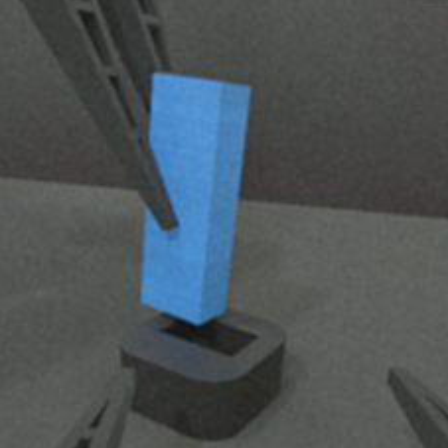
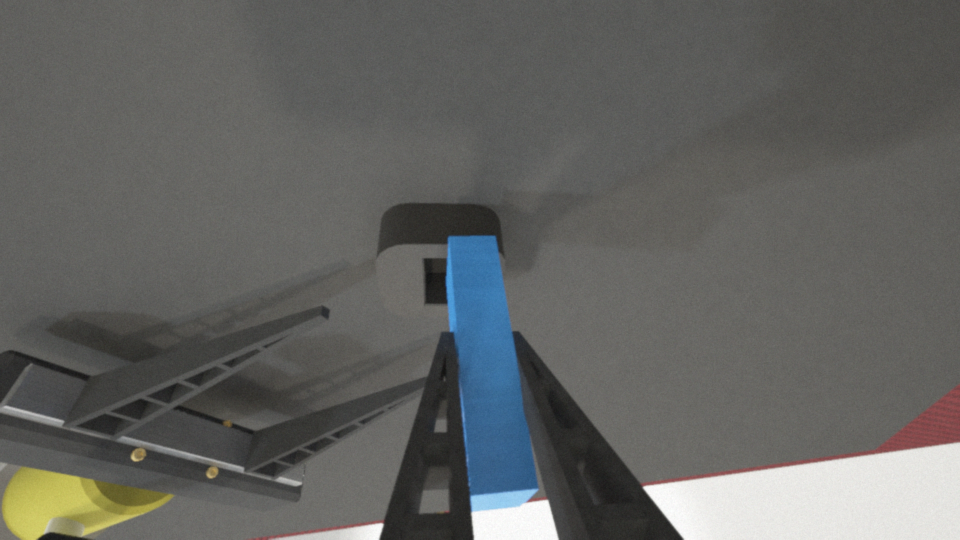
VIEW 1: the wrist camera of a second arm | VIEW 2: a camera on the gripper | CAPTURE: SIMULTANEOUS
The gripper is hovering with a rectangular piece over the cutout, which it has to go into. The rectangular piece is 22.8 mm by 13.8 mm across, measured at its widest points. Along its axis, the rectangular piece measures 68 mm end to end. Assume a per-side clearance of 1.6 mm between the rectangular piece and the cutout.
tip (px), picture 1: (183, 306)
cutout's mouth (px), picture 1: (210, 332)
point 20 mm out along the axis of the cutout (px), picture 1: (212, 269)
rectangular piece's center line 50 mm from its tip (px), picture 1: (196, 147)
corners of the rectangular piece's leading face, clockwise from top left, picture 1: (141, 301), (169, 291), (224, 311), (198, 324)
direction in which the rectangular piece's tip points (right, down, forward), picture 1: [-0.13, 0.92, 0.36]
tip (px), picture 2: (469, 260)
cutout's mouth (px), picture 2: (449, 283)
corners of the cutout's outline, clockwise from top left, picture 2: (423, 258), (476, 259), (471, 304), (425, 305)
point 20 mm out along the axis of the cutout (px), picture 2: (450, 334)
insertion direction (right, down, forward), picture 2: [-0.06, -0.77, 0.63]
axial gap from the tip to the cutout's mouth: 2 mm
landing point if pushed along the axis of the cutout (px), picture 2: (469, 255)
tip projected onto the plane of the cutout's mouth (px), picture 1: (183, 312)
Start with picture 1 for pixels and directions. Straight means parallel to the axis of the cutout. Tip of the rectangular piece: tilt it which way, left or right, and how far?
3.5° to the right
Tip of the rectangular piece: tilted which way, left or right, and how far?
3.5° to the left
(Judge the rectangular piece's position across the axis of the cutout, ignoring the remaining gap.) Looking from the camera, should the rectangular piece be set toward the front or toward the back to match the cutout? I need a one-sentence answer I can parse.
It should be set toward the front.
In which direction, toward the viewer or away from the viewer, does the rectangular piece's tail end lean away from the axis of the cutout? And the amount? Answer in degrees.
away, 1.1°
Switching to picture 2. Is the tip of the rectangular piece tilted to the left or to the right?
The tip is tilted to the left.
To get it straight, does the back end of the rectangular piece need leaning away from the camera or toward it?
Toward the camera
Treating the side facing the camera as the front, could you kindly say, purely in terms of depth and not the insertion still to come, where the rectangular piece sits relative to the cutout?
In front of it
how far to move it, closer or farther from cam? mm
farther, 14 mm
